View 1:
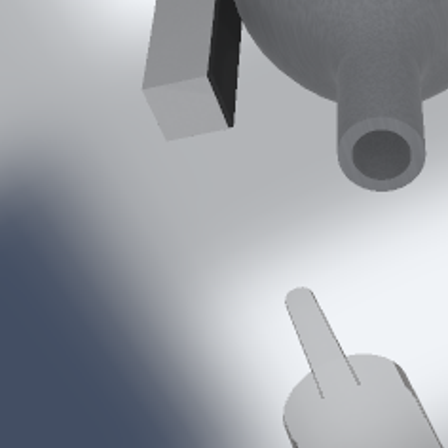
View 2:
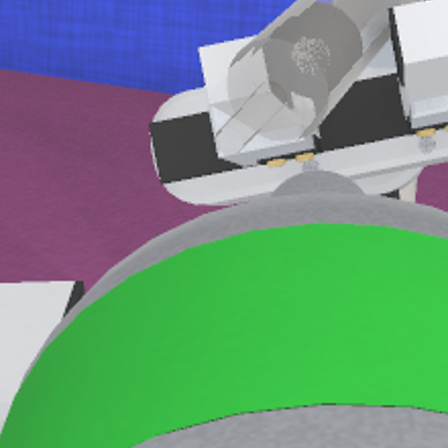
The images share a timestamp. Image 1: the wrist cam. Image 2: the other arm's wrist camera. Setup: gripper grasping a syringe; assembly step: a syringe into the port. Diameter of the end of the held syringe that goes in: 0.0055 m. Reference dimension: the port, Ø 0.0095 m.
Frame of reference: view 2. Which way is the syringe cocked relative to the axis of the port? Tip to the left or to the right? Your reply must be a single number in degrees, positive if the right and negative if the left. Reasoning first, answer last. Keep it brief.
Tip at (228, 141)
50 mm back along its center line: (324, 41)
If it were straight, that would be at (242, 43)
The difference has a component of 82.4 px to the right
At about 5.39 px/mm, that's 82.4 / 5.39 = 15.3 mm
Its tail end leans asin(15.3 / 50) = 18° that way, so its tip points to the left
=> -18

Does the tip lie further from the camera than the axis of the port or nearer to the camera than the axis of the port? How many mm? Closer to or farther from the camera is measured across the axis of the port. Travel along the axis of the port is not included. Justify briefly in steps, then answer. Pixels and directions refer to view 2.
Tip at (228, 141), port at (318, 221)
Gap along the axis ≈ 29.2 mm
Pushed straight in, it lands at (216, 225)
Its miss has a component of 9.9 px further from the camera
Scale that way ≈ 7.06 px/mm
Offset = 9.9 / 7.06 = 1.4 mm
=> further, 1.4 mm

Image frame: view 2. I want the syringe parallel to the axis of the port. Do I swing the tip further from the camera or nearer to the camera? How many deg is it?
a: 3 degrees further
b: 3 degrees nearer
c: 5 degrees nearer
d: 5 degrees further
b
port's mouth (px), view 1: (381, 155)
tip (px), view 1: (299, 299)
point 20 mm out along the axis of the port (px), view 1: (385, 240)
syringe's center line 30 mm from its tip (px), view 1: (364, 443)
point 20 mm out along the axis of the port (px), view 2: (316, 161)
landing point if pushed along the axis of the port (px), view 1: (302, 170)

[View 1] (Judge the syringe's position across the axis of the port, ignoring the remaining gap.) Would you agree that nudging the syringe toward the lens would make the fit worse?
No

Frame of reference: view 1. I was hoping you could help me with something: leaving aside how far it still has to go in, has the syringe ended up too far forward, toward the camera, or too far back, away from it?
back
